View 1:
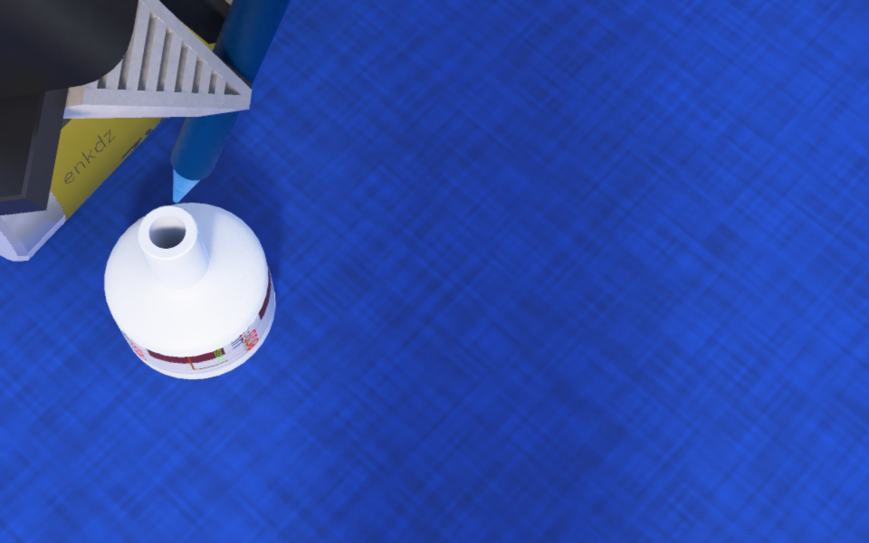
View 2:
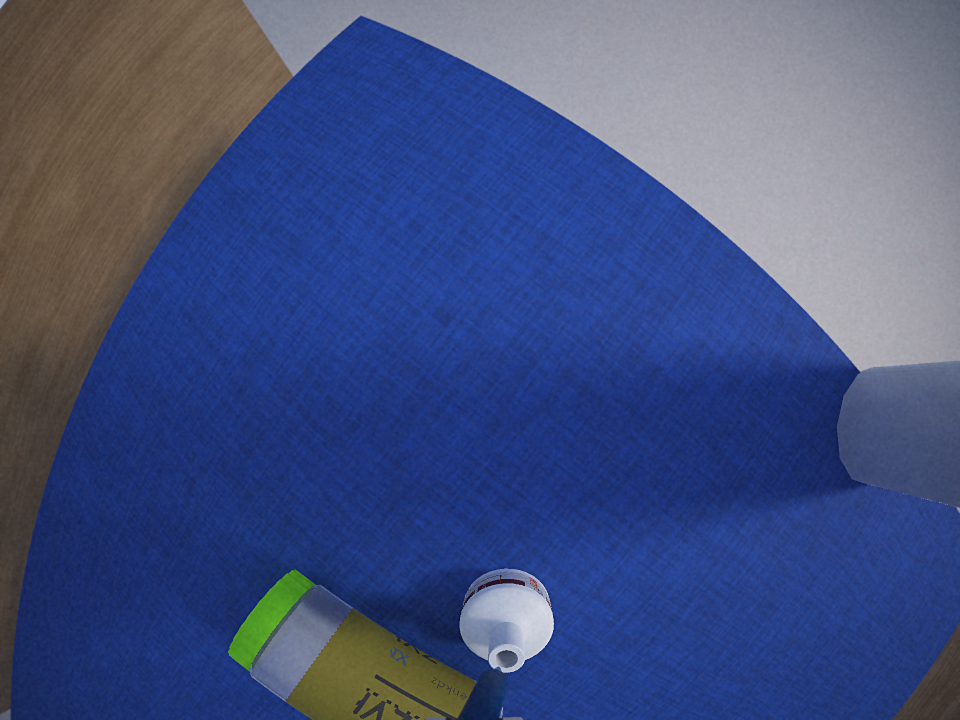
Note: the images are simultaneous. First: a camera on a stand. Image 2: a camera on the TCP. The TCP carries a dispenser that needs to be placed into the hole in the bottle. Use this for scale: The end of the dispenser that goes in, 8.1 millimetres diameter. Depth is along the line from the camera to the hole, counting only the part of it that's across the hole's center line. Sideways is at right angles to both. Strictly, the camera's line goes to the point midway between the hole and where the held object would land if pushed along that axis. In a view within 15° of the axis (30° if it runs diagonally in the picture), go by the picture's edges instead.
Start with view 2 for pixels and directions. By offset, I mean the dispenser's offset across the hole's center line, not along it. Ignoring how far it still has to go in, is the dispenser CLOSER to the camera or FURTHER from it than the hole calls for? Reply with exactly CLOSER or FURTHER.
CLOSER
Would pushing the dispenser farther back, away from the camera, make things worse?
No
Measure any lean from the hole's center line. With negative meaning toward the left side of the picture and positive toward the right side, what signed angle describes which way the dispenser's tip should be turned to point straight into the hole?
-4°
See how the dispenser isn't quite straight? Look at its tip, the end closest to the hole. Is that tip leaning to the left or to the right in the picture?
Right
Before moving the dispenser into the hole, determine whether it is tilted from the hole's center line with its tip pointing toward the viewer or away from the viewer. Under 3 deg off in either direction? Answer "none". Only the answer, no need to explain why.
Away
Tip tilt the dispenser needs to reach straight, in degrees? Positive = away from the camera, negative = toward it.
-20°
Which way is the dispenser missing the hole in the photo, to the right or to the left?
It's missing it to the left.
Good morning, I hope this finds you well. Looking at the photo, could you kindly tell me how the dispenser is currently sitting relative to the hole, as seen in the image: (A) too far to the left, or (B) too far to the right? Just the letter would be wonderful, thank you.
A
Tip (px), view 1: (176, 199)
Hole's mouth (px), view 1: (167, 231)
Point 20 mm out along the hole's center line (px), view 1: (152, 195)
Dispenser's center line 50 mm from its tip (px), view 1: (223, 88)
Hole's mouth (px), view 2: (506, 659)
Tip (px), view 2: (498, 668)
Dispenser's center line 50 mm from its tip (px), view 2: (480, 714)
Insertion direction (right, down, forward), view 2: [0.06, 0.07, 1.00]
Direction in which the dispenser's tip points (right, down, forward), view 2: [0.13, 0.41, 0.90]
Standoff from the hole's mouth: 12.1 mm
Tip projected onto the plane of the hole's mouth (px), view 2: (498, 651)
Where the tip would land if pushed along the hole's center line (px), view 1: (184, 221)
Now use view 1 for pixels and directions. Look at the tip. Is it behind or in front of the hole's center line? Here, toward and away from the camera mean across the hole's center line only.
Behind
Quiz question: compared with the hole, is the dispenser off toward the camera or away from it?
Away from it
